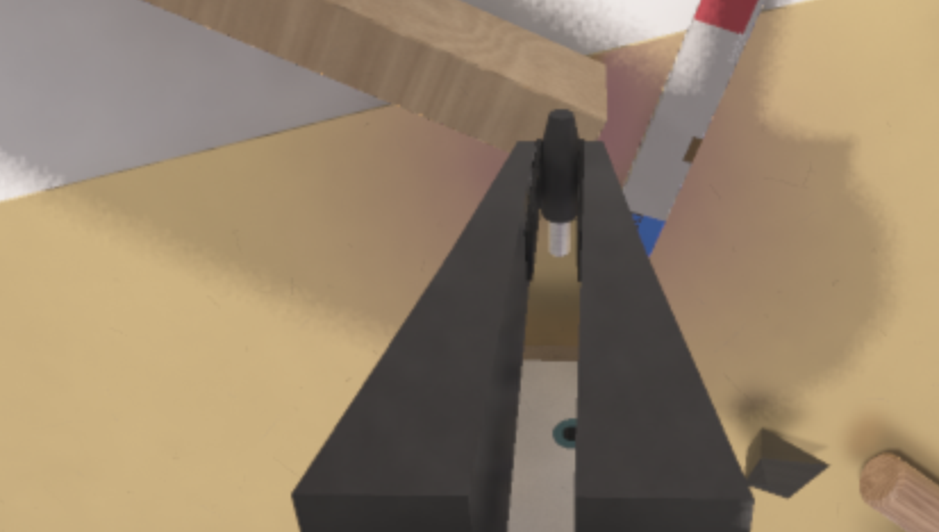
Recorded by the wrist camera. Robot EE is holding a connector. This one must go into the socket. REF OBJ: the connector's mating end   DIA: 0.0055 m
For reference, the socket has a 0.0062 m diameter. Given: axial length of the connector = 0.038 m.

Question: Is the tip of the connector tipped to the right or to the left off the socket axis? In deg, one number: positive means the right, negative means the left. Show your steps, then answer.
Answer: Tip at [559, 252]
30 mm back along its center line: [560, 144]
If it were straight, that would be at [557, 145]
The difference has a component of 3.4 px to the right
At about 4.28 px/mm, that's 3.4 / 4.28 = 0.8 mm
Its tail end leans asin(0.8 / 30) = 2° that way, so its tip points to the left
Answer: -2

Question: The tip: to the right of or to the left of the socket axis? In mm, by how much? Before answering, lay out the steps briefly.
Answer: Tip at [559, 252], socket at [572, 433]
Gap along the axis ≈ 67.8 mm
Pushed straight in, it lands at [561, 449]
Its miss has a component of 11.0 px to the left
Scale that way ≈ 3.45 px/mm
Offset = 11.0 / 3.45 = 3.2 mm
Answer: Left, 3.2 mm

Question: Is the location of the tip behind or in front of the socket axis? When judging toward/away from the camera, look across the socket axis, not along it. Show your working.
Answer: Tip at [559, 252], socket at [572, 433]
Gap along the axis ≈ 67.8 mm
Pushed straight in, it lands at [561, 449]
Its miss has a component of 15.5 px toward the viewer
Scale that way ≈ 2.63 px/mm
Offset = 15.5 / 2.63 = 5.9 mm
Answer: In front
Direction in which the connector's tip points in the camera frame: [-0.02, 0.90, 0.44]
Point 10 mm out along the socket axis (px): [572, 408]
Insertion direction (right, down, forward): [0.01, 0.89, 0.46]
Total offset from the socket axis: 6.7 mm
